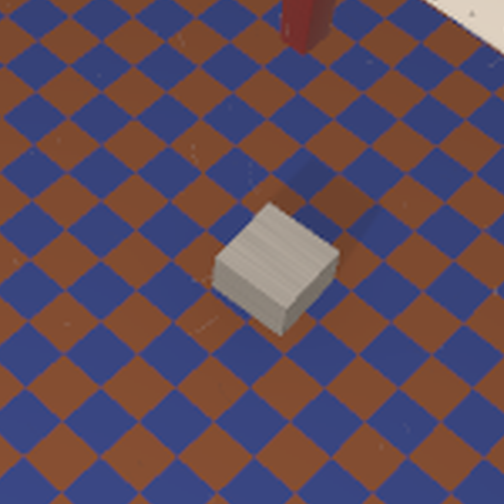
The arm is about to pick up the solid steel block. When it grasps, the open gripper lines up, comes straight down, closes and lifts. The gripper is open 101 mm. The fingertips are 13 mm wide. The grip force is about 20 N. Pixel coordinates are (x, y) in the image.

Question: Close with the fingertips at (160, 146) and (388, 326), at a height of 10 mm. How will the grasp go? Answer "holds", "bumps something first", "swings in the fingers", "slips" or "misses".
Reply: holds
